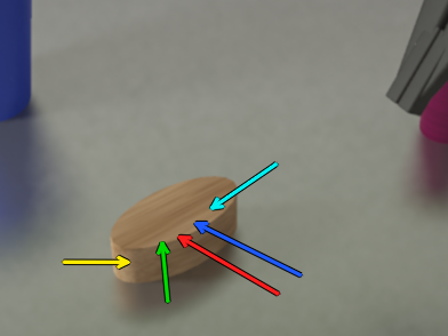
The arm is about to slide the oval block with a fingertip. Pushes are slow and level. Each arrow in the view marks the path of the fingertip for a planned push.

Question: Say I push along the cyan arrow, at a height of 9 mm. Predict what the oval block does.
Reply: It slides along with almost no turn.
